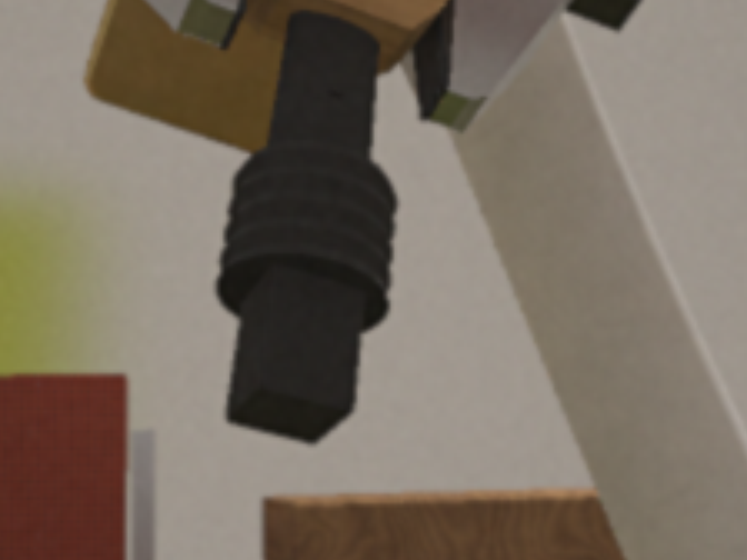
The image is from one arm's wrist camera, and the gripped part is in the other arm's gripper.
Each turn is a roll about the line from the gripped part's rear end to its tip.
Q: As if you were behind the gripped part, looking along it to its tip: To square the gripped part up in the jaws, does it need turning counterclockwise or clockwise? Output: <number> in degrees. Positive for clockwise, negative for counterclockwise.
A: 0

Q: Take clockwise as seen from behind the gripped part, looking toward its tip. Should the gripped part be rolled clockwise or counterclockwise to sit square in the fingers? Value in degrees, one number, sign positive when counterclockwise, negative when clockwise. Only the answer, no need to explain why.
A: 0
